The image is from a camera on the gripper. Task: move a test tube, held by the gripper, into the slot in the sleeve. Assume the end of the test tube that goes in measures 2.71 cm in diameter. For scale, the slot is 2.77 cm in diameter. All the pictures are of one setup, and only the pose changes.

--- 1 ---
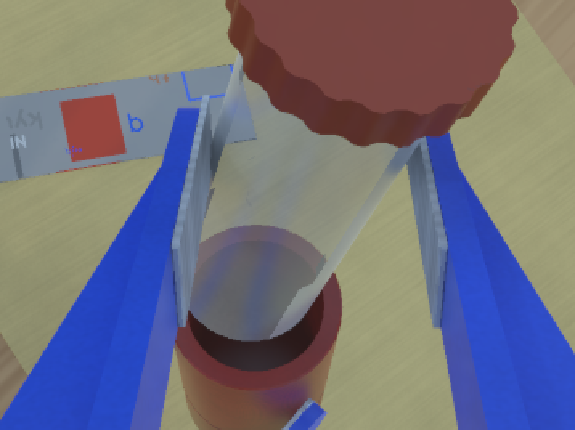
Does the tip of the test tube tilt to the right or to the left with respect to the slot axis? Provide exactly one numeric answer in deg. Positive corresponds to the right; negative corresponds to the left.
-10
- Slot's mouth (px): [255, 303]
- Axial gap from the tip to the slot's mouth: 12.7 mm

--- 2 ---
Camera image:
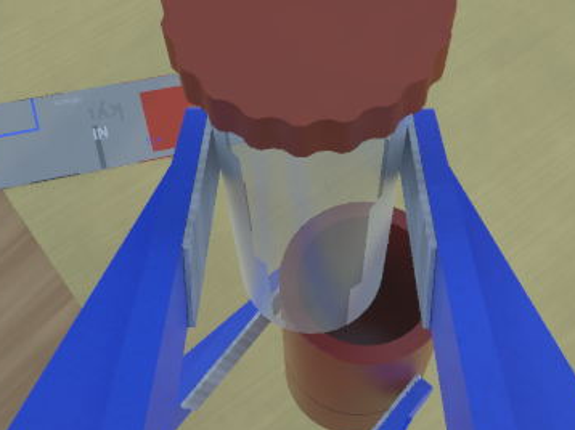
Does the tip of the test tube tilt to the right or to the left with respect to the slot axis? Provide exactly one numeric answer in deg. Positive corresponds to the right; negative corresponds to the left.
0
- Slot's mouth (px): [365, 279]
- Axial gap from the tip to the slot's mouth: 10.0 mm

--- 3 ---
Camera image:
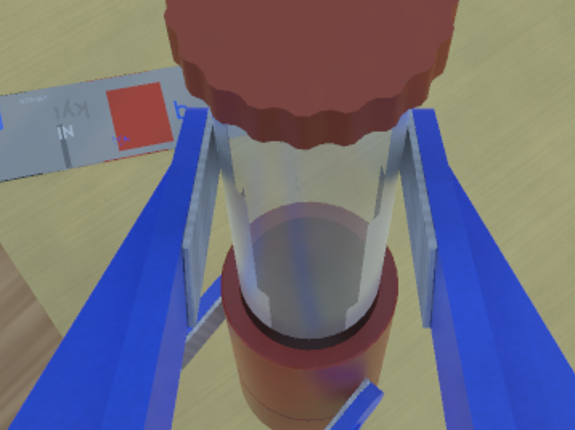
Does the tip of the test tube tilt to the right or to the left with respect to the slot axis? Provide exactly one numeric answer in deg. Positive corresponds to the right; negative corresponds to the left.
0
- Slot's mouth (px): [309, 281]
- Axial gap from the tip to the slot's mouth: 5.1 mm

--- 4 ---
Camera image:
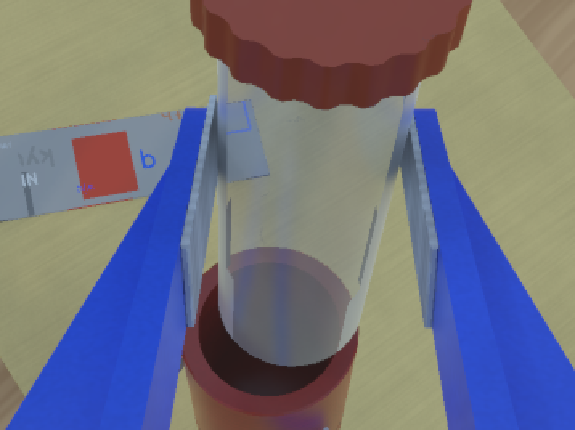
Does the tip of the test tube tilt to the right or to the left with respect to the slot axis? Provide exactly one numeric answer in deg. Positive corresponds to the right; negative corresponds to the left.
-2
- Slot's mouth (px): [269, 326]
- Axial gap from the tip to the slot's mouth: 8.9 mm

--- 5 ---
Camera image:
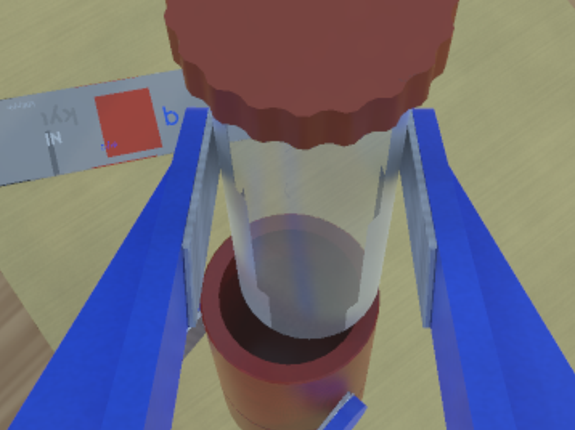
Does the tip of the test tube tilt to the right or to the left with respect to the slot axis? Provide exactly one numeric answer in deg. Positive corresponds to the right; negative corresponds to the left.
0
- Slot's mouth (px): [289, 294]
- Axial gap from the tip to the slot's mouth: 4.2 mm
